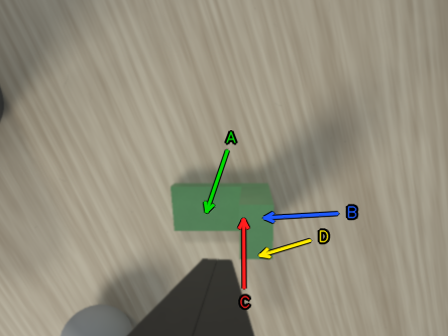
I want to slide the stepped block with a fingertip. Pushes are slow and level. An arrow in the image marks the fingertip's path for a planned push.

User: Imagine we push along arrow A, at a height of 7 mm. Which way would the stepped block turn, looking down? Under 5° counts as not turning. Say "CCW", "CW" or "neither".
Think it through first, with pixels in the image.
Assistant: The push goes from [227, 151] to [206, 211].
In the image, it goes mostly down.
The center of mass is at [238, 213]. Projected to the push's height, it's at [239, 207].
The push's line passes left of the center of mass.
Pushing down, left of the center of mass, turns it counterclockwise.
Answer: CCW
